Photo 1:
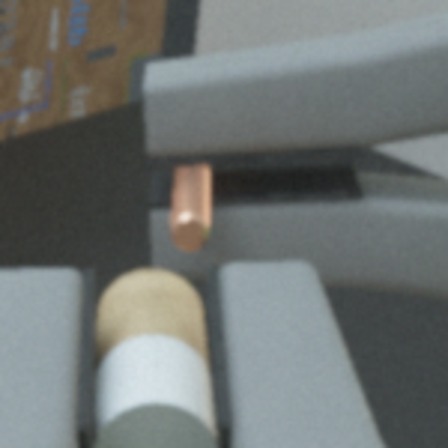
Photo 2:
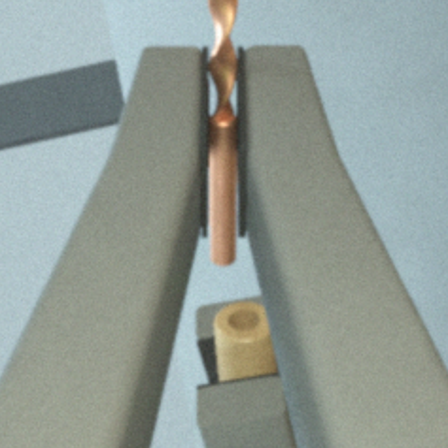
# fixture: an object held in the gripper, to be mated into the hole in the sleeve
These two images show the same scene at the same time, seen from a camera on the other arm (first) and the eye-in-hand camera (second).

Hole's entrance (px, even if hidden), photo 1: (150, 317)
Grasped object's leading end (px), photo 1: (190, 233)
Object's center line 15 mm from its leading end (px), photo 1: (191, 188)
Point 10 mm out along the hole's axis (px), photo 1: (148, 271)
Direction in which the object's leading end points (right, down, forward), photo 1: [-0.06, 0.40, -0.91]
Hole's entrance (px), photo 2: (243, 319)
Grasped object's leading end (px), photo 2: (223, 259)
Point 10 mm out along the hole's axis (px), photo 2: (239, 263)
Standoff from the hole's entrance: 13.7 mm
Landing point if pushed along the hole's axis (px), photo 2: (230, 339)
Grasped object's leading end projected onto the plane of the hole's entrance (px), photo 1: (196, 292)
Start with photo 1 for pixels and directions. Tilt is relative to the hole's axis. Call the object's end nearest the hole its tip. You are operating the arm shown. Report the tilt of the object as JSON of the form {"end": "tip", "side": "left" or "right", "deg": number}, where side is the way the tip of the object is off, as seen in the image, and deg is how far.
{"end": "tip", "side": "left", "deg": 2}
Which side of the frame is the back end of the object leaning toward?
Right
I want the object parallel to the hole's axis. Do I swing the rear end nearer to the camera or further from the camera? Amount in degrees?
4° nearer
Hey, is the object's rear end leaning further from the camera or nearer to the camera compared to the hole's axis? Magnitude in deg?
4° further
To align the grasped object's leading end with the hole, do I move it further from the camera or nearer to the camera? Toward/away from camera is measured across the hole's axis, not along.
Further
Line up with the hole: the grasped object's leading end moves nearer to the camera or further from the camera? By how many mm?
1.8 mm further
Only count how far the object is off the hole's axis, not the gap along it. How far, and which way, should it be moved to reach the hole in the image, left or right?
3.7 mm left
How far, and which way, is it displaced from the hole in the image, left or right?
3.7 mm right
